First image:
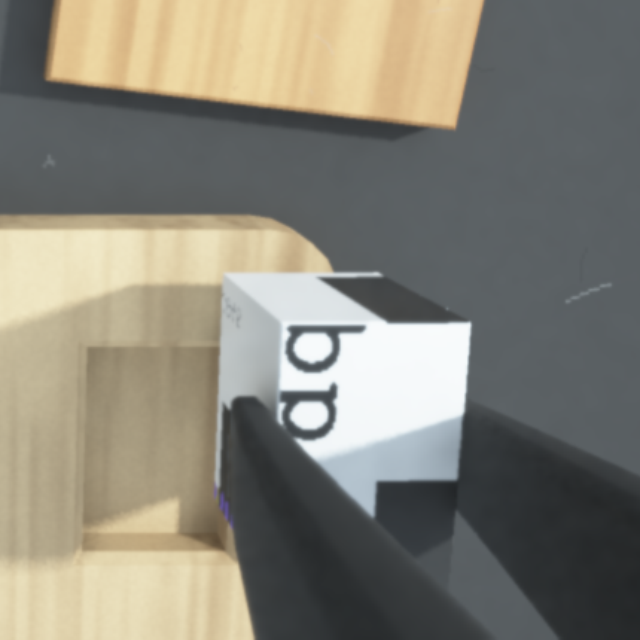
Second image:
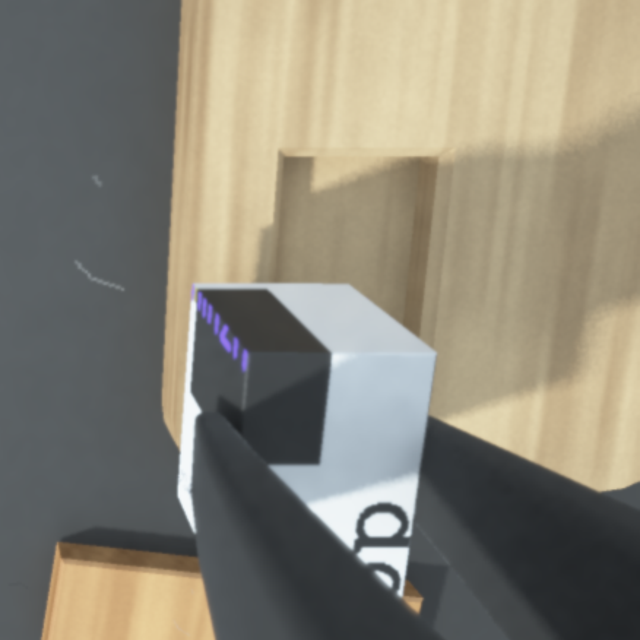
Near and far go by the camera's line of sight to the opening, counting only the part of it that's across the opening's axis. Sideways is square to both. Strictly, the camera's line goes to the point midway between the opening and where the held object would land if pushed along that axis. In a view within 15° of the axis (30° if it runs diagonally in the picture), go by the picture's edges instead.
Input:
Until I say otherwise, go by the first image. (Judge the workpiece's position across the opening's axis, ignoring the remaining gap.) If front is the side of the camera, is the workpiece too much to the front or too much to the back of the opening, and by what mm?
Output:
Too much to the front, 4.6 mm.
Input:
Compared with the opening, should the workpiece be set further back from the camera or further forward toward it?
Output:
Further back
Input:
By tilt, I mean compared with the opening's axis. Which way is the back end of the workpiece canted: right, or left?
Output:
It's canted right.
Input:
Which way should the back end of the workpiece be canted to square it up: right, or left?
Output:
It should be canted left.
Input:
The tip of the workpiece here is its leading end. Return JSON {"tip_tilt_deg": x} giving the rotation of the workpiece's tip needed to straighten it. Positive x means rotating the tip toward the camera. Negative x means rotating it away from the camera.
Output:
{"tip_tilt_deg": 2}
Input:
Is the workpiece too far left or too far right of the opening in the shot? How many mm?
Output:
Right, 22.4 mm
